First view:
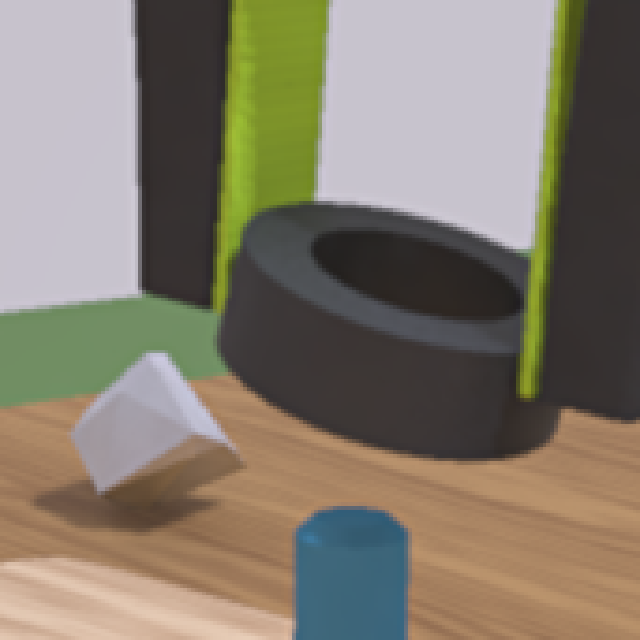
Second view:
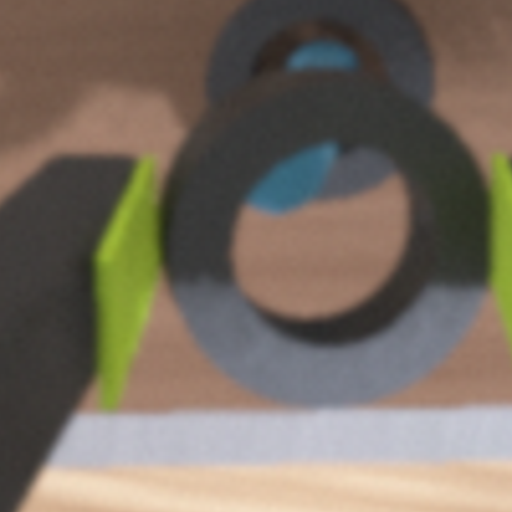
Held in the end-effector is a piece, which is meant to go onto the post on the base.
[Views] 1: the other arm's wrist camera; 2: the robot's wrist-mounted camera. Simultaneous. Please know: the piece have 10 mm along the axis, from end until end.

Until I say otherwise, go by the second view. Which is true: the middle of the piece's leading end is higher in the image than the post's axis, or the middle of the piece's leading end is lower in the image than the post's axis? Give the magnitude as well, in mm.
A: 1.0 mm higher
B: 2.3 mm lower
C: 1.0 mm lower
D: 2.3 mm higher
B

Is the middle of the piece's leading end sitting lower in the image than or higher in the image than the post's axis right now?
lower

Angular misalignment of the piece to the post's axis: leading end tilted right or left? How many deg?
17° left

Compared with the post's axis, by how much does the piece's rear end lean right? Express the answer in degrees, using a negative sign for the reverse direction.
+17
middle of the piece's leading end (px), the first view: x=387, y=381
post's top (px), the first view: x=352, y=516
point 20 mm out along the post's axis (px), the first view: x=356, y=294
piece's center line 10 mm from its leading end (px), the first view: x=416, y=276
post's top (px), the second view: x=275, y=169
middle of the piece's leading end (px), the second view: x=313, y=221
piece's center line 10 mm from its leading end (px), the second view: x=336, y=247
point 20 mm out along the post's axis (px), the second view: x=251, y=213
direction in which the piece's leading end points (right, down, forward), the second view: [-0.23, -0.14, 0.96]
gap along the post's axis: 13.3 mm
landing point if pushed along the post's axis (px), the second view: x=324, y=191
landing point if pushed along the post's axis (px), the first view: x=383, y=530
